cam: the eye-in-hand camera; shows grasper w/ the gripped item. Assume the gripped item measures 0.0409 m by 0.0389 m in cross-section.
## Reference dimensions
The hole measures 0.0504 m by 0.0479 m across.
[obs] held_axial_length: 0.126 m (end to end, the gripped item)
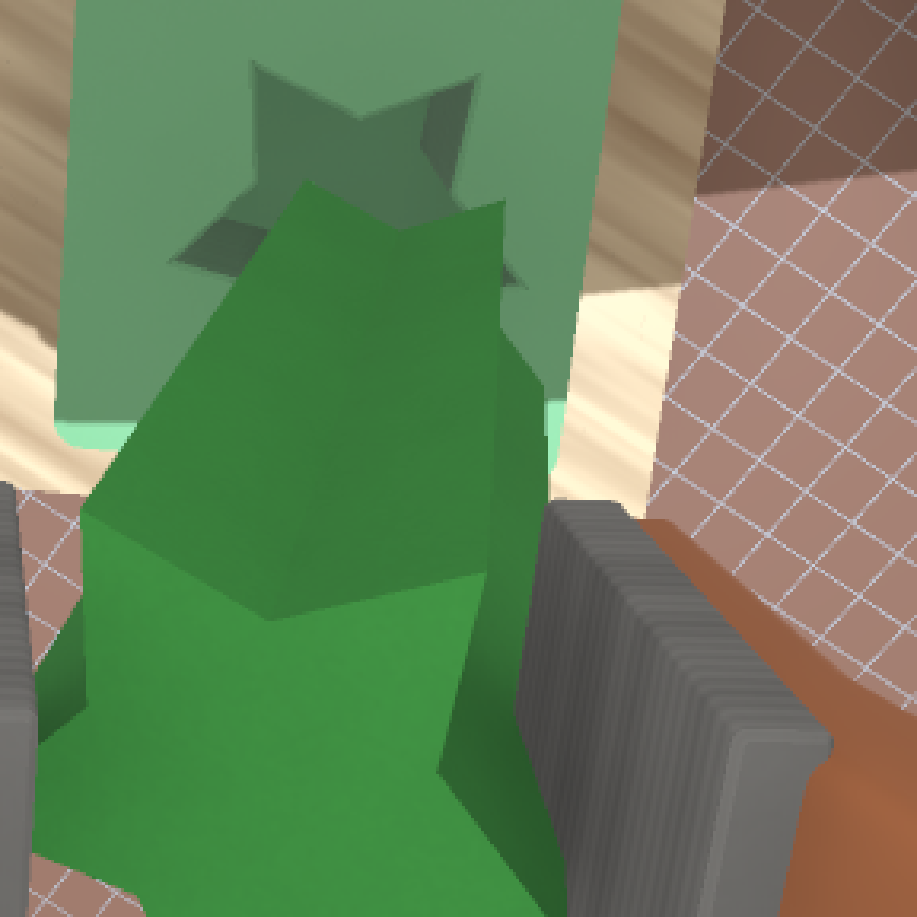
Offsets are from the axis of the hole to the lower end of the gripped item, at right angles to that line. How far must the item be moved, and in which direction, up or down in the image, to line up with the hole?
6.6 mm up
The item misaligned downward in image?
Yes
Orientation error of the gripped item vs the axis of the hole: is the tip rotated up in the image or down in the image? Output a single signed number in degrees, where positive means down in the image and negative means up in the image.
2
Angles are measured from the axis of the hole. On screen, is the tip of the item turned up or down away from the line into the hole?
down
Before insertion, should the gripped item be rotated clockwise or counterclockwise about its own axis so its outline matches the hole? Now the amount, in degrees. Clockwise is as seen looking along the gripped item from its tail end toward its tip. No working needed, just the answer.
0°
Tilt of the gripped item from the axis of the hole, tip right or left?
Right
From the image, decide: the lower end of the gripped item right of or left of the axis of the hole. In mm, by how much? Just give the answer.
3.2 mm right
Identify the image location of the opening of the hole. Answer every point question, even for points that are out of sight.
(350, 219)
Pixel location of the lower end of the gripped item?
(389, 318)
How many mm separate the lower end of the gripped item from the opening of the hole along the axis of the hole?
Unclear from nearly end-on: probably 19 to 46 mm. A look from the side would settle it.
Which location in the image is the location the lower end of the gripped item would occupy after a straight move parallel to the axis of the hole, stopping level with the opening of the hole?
(370, 263)
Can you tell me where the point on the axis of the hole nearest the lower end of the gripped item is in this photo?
(367, 269)
